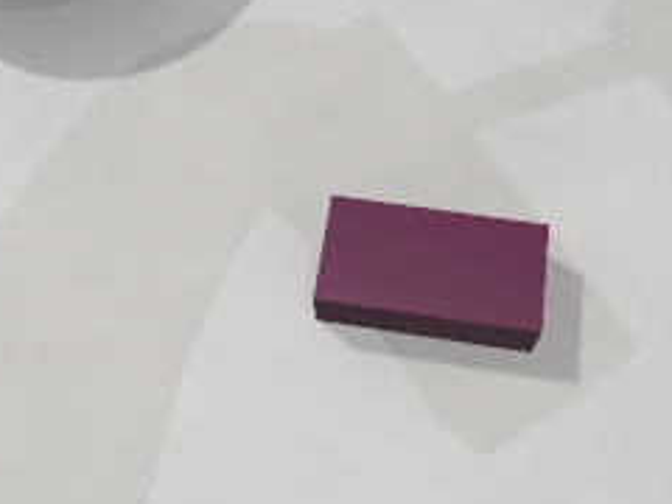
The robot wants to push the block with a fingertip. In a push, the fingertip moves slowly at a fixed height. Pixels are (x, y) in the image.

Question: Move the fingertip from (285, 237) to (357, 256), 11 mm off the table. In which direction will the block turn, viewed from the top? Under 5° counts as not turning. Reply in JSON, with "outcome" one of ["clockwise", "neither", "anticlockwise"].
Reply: {"outcome": "neither"}
